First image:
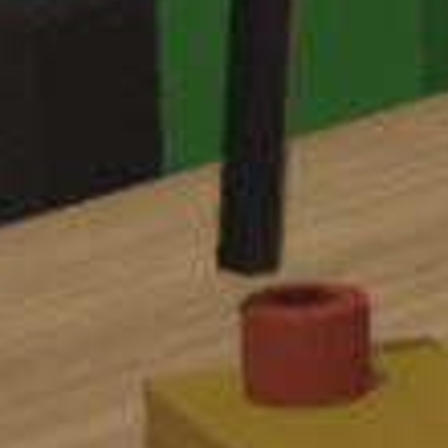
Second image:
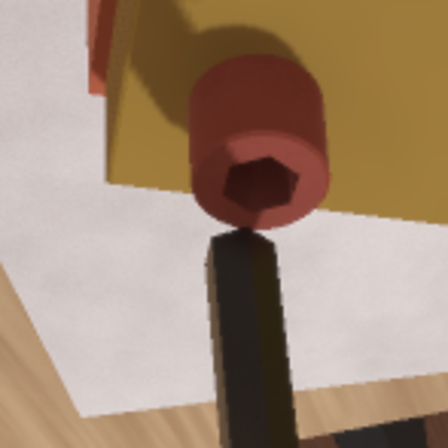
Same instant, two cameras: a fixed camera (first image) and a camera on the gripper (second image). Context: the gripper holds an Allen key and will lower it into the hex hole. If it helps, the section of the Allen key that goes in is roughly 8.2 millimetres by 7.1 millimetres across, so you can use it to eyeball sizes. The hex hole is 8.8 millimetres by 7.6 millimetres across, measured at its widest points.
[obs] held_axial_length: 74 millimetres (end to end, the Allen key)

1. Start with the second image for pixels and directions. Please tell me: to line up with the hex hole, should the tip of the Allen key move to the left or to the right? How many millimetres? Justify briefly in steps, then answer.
Tip at (239, 250), hex hole at (260, 185)
Gap along the axis ≈ 3.9 mm
Pushed straight in, it lands at (237, 222)
Its miss has a component of 24.9 px to the left
Scale that way ≈ 9.18 px/mm
Offset = 24.9 / 9.18 = 2.7 mm
Answer: right, 2.7 mm
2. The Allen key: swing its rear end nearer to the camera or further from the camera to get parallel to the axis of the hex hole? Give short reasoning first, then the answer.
Tip at (239, 250)
20 mm back along its center line: (254, 394)
If it were straight, that would be at (247, 404)
The difference has a component of 9.1 px nearer to the camera
At about 5.43 px/mm, that's 9.1 / 5.43 = 1.7 mm
Its rear end leans asin(1.7 / 20) = 5° that way, so its tip points further from the camera
Answer: further
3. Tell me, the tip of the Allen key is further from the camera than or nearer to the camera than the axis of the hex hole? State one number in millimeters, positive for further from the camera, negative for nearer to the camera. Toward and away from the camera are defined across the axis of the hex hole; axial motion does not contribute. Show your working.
The second image: tip at (239, 250), hex hole at (260, 185)
The first image: tip at (249, 269), hex hole at (304, 298)
Let g be the gap along the axis, d the offset away from the second image's camera, and s the offset to the right in the second image
s ≈ -2.7 mm
In the second image it looks 6.6 mm out along the axis: 0.74 g + 0.67 d + 0.01 s = 6.6
In the first image it looks 3.5 mm out along the axis: 0.97 g - 0.14 d - 0.21 s = 3.5
Solving: g = 3.8 mm, d = 5.7 mm
Answer: 5.7
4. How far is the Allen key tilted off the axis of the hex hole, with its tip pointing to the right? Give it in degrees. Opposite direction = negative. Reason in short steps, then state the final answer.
Tip at (239, 250)
20 mm back along its center line: (254, 394)
If it were straight, that would be at (247, 404)
The difference has a component of 6.8 px to the right
At about 9.64 px/mm, that's 6.8 / 9.64 = 0.7 mm
Its rear end leans asin(0.7 / 20) = 2° that way, so its tip points to the left
Answer: -2
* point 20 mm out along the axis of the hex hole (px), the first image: (297, 126)
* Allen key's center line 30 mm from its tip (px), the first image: (262, 10)
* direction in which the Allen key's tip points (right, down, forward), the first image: [-0.06, 1.00, 0.04]
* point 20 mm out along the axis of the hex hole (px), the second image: (270, 339)
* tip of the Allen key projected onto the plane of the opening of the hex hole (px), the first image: (250, 303)
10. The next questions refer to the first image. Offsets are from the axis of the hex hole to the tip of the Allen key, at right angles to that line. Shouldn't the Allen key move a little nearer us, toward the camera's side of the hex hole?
No
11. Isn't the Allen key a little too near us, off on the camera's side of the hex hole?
Yes
